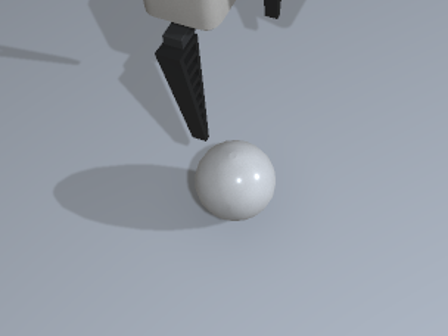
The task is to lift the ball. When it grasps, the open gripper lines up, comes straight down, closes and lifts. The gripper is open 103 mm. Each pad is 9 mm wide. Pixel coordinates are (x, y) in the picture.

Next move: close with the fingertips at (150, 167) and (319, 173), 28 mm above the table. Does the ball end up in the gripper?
Yes
